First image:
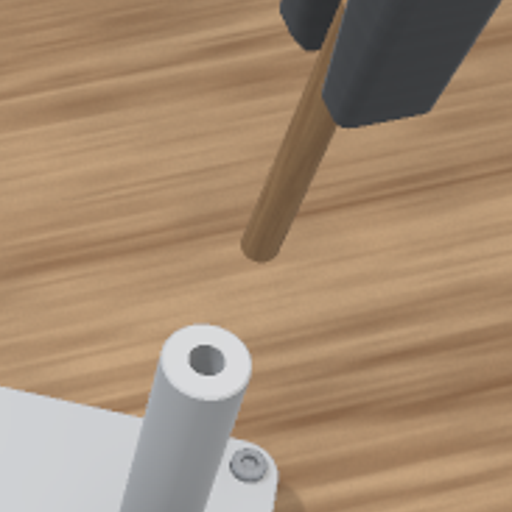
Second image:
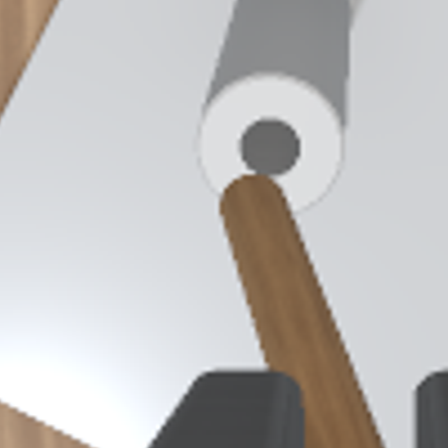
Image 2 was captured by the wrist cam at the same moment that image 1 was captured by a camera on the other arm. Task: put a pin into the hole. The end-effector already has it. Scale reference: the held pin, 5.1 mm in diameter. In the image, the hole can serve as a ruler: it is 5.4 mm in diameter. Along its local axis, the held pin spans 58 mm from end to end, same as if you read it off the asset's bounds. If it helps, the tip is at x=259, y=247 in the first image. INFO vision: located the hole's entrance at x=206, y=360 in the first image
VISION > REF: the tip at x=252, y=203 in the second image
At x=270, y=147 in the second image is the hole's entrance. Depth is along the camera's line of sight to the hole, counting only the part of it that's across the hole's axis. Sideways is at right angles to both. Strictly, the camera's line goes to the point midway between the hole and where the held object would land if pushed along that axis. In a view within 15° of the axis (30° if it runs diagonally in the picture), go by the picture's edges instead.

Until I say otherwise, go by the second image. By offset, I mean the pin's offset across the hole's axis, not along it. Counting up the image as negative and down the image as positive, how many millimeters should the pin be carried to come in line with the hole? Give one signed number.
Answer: +2.8 mm
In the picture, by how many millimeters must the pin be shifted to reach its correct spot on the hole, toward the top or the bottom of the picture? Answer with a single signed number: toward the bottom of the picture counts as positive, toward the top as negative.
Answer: +2.8 mm
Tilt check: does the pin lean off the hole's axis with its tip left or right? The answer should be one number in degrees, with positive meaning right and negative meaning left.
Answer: -9
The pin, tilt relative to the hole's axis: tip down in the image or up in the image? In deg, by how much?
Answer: 3° up
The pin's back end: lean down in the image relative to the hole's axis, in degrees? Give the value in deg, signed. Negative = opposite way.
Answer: 3
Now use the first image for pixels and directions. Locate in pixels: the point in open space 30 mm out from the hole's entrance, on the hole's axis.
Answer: x=243, y=238
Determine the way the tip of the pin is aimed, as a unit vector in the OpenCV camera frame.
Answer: [0.03, 0.41, 0.91]
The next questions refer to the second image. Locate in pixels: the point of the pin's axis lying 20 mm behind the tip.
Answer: x=285, y=298
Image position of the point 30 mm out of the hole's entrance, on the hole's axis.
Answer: x=252, y=250
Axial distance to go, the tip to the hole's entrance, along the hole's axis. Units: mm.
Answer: 26.9 mm
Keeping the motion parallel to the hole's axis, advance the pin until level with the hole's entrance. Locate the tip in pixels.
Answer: x=268, y=117
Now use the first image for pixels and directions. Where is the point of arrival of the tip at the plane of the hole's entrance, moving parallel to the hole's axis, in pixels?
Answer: x=224, y=355
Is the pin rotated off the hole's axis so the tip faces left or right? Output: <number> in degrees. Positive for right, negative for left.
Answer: -3
